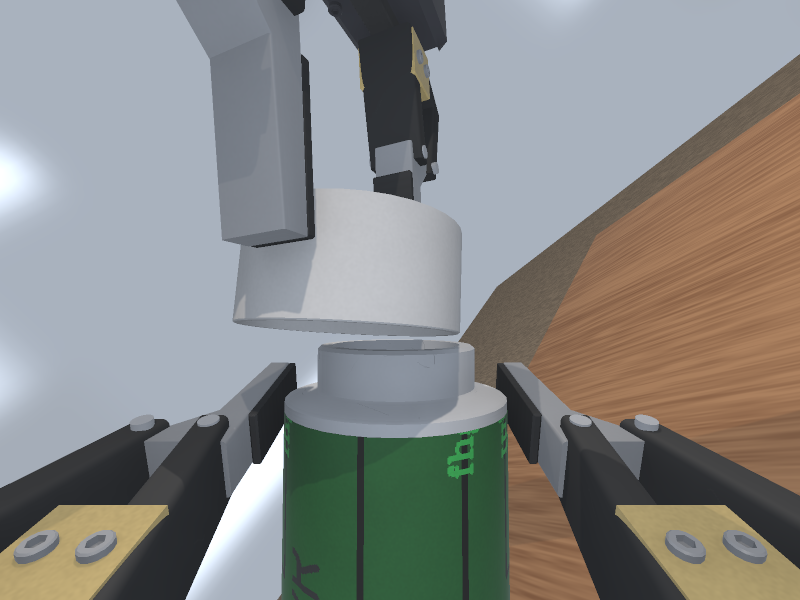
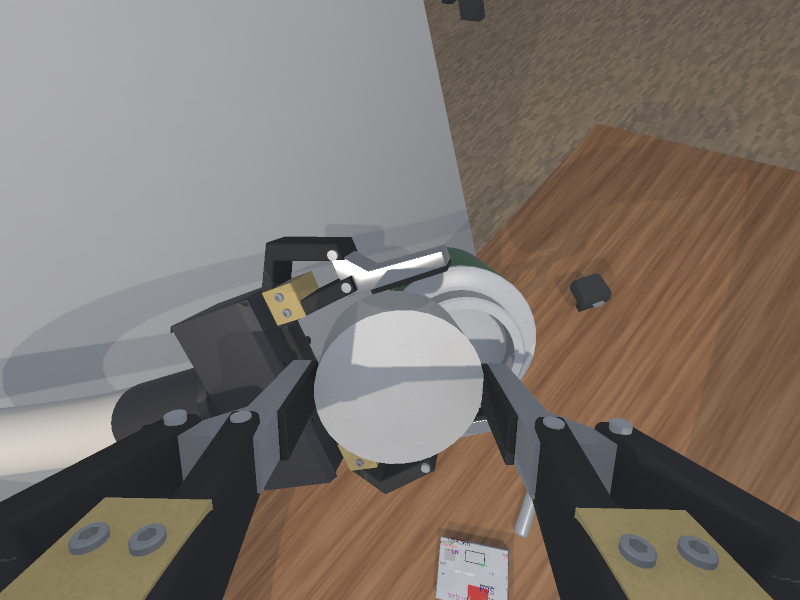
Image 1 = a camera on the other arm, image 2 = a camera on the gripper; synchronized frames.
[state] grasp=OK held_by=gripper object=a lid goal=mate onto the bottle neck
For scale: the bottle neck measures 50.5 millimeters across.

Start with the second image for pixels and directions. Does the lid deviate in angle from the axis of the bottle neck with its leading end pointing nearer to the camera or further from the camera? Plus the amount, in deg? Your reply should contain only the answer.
Nearer, 1 degree
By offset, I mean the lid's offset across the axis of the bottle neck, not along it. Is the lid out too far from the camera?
No
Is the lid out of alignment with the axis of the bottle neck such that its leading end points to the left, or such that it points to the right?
Left
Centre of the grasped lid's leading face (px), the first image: [350, 329]
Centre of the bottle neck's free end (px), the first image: [396, 344]
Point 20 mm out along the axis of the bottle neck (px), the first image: [396, 283]
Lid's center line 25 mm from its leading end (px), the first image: [356, 236]
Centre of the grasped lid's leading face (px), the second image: [394, 359]
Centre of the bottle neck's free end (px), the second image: [464, 357]
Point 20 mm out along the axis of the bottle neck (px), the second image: [472, 379]
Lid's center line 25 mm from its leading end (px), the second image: [400, 390]
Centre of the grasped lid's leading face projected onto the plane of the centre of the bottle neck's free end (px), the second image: [395, 353]
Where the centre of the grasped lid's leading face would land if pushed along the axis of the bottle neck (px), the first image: [350, 351]
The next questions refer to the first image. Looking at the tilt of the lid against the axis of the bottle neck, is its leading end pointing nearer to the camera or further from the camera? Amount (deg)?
Nearer, 5 degrees
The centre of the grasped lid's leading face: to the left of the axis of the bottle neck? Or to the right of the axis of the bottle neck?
Left
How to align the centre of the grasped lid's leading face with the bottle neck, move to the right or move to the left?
Right
